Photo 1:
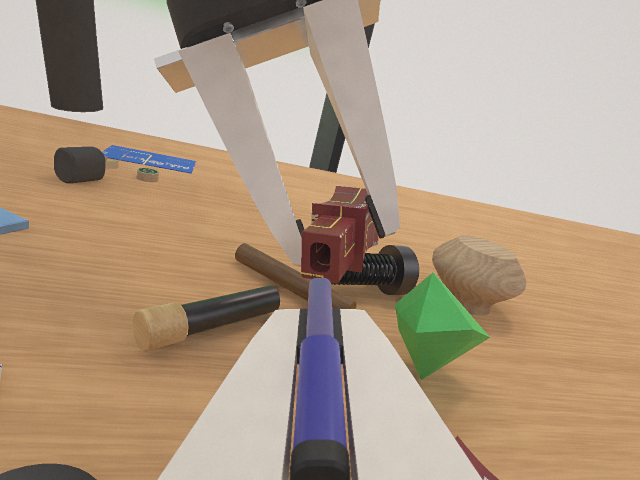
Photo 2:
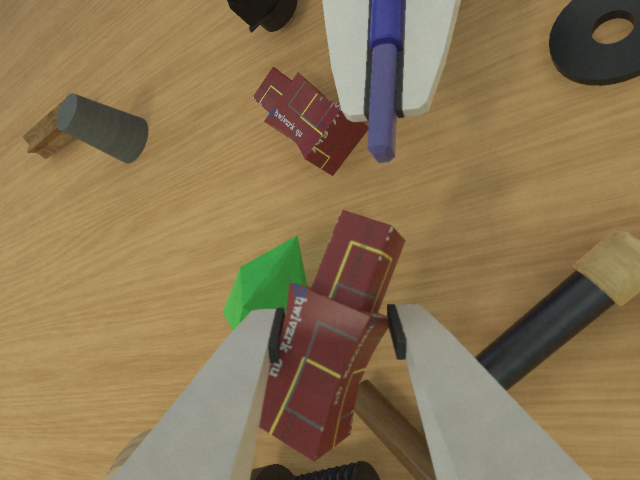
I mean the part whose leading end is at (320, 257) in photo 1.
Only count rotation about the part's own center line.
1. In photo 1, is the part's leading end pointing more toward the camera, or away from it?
toward
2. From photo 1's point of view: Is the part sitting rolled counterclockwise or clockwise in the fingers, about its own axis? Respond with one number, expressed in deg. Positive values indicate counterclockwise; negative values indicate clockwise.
-21
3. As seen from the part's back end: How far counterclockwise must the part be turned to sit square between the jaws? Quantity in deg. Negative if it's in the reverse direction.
-21
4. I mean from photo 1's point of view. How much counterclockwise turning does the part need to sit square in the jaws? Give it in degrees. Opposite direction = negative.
21
